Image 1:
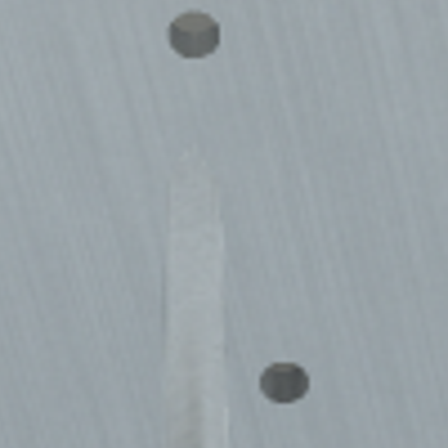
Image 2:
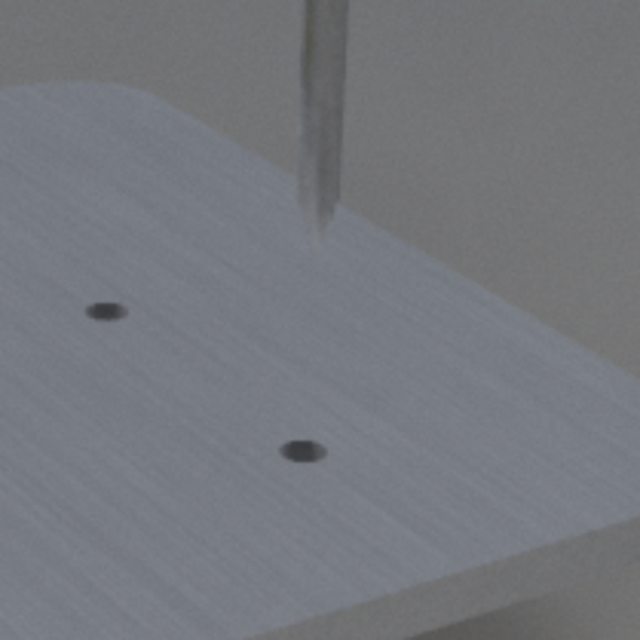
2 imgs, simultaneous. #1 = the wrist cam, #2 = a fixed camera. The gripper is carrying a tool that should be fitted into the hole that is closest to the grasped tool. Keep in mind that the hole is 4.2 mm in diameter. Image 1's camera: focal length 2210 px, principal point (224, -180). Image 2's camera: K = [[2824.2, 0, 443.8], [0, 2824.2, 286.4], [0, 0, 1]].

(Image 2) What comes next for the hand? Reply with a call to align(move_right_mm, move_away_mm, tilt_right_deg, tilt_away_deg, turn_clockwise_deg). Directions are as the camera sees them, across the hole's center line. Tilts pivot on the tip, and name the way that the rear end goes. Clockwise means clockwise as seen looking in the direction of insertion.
align(-0.2, 0.0, 0, 0, 0)
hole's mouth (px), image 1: (194, 35)
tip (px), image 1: (191, 149)
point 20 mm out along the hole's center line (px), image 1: (194, 164)
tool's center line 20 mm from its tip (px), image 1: (193, 307)
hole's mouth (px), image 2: (303, 451)
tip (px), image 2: (314, 257)
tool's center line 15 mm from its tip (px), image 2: (322, 86)
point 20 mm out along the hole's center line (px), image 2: (313, 235)
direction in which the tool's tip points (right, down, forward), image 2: [-0.06, 0.91, 0.41]
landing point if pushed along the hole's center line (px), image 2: (305, 451)
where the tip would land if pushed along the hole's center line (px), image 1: (191, 34)
